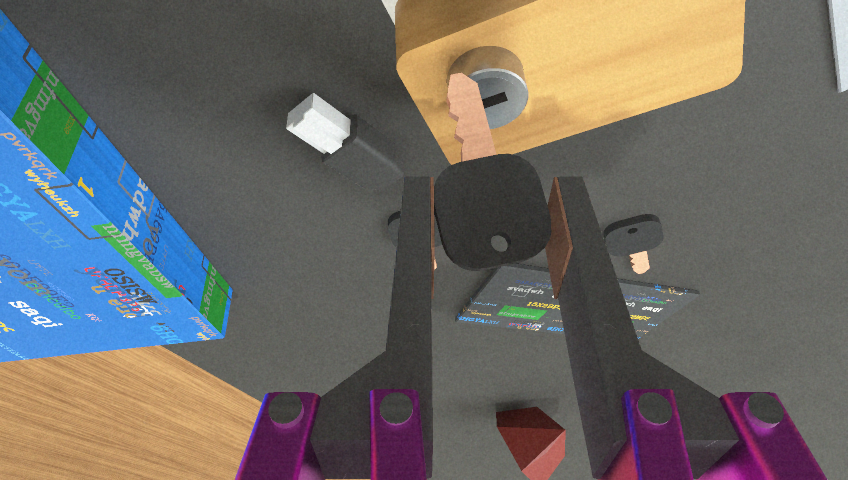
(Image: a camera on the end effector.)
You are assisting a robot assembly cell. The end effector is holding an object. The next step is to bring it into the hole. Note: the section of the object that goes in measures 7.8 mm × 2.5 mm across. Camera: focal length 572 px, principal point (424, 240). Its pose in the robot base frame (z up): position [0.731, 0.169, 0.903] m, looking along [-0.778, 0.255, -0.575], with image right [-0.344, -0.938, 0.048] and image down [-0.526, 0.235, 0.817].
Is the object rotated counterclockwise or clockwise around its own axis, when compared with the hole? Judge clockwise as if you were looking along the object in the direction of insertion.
clockwise

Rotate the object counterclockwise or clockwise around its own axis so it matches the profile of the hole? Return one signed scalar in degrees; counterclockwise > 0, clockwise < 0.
23

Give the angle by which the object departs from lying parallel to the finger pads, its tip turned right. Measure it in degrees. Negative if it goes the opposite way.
-13

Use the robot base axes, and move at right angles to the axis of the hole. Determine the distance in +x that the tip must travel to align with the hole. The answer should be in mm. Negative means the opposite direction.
-10.4

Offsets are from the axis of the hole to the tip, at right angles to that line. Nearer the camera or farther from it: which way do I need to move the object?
Farther from it.

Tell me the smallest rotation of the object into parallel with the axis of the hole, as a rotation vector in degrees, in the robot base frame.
[-2, 26, 0]

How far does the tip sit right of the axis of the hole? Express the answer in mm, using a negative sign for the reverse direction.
-6.4

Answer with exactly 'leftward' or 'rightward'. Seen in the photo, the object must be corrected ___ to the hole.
rightward

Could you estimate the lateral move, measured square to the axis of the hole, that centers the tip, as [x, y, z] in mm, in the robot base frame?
[-10.4, -4.8, 0.0]

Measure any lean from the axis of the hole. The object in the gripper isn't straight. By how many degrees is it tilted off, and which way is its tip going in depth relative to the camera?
25°, tip toward the camera

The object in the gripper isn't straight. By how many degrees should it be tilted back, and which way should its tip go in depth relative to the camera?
25°, tip away from the camera

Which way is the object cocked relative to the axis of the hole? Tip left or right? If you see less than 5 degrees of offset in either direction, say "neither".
left

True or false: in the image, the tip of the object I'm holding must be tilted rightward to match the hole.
True

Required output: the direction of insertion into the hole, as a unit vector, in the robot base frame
[0.00, 0.00, -1.00]
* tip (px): (455, 76)
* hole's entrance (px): (488, 101)
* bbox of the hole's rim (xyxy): [469, 91, 508, 112]
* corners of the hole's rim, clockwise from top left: (469, 103), (504, 91), (508, 100), (473, 112)
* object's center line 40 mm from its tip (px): (502, 256)
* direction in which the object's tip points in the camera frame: [-0.23, -0.96, 0.18]
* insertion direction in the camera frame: [-0.05, -0.82, 0.57]

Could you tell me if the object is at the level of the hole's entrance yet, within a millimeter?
yes
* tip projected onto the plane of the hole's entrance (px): (455, 73)
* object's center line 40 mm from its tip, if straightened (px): (473, 226)
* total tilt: 26 degrees
